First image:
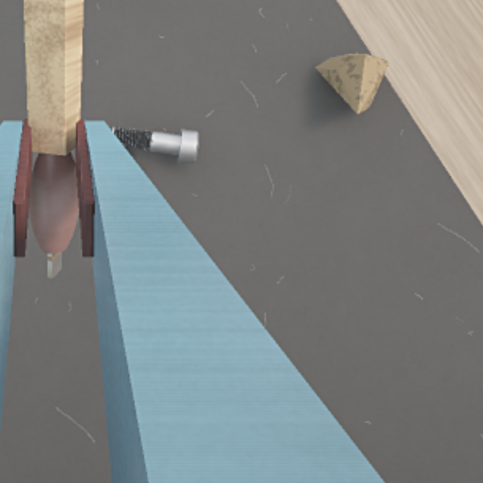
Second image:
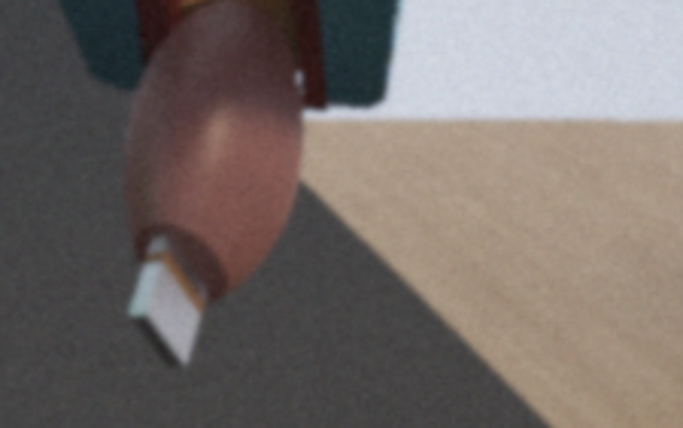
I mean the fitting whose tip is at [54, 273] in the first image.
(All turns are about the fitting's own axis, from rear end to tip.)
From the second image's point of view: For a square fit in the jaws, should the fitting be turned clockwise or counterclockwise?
Clockwise
